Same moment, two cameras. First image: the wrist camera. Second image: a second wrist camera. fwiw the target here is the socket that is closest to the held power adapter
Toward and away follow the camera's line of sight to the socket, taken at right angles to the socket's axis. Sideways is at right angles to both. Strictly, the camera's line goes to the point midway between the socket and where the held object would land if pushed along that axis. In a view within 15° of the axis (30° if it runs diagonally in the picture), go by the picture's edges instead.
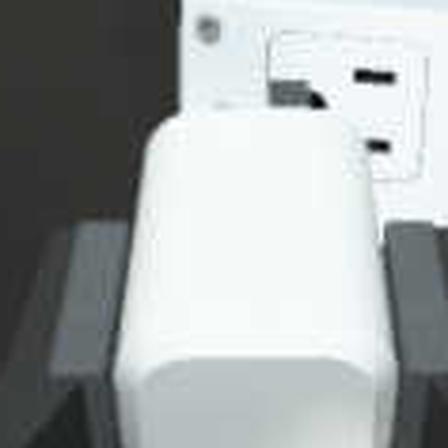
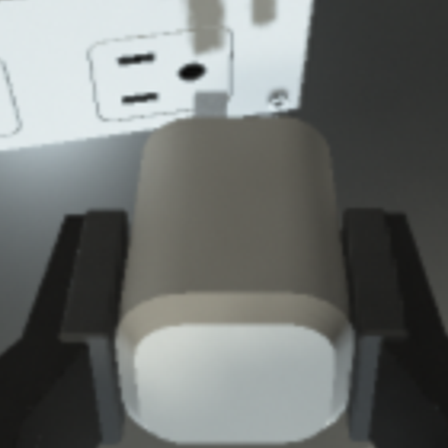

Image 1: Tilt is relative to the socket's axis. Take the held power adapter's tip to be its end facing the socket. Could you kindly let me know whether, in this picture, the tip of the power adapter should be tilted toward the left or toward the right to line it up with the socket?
The tip should be tilted toward the right.
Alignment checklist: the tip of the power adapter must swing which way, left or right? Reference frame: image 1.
right
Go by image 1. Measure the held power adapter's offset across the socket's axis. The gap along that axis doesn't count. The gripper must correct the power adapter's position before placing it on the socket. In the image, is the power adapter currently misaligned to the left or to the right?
To the left
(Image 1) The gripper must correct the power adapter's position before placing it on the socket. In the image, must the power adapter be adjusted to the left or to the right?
To the right
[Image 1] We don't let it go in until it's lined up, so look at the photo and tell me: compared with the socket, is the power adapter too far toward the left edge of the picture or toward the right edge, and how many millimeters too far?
Toward the left edge, 12 mm
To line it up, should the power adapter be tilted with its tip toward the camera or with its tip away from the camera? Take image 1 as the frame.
Tilt it 12° with its tip away from the camera.
